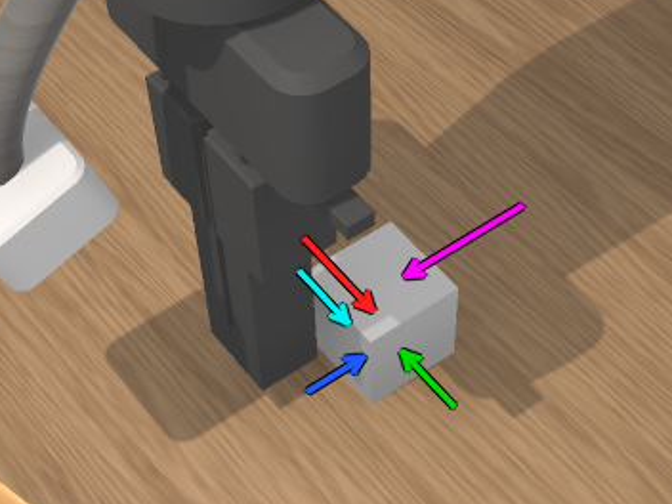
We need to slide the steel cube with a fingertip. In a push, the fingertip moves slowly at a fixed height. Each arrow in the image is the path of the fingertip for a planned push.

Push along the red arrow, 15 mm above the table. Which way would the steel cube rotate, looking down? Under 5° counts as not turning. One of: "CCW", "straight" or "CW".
straight
